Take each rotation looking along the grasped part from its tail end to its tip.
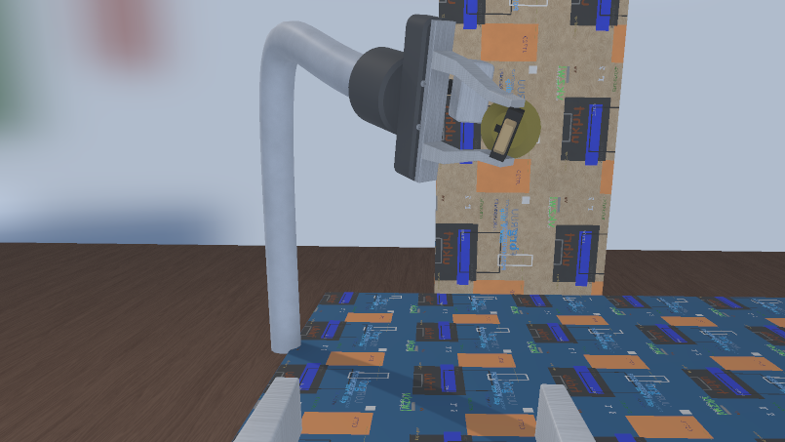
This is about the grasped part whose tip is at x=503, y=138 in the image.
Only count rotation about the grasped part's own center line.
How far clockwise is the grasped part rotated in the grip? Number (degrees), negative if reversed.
-12
